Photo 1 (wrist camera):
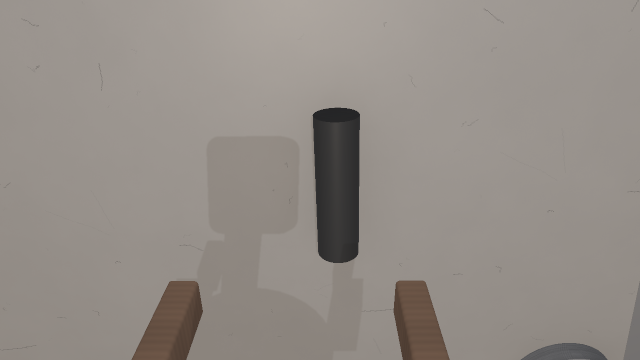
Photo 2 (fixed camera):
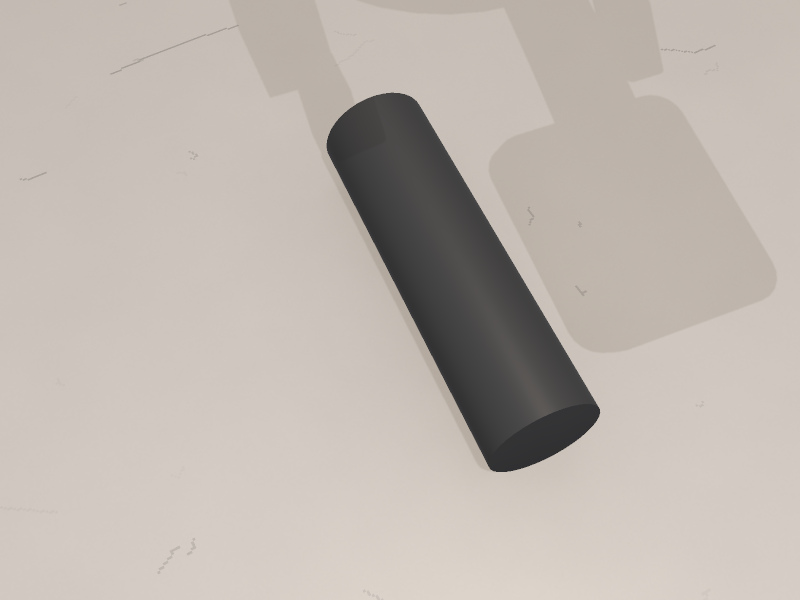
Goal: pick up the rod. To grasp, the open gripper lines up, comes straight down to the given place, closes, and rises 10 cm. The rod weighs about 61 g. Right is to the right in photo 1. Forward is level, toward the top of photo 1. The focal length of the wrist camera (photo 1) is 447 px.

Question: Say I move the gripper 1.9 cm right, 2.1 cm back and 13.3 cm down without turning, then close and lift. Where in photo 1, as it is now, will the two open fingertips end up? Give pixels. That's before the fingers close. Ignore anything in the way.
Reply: (289, 177) and (392, 177)

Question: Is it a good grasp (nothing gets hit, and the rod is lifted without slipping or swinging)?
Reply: No
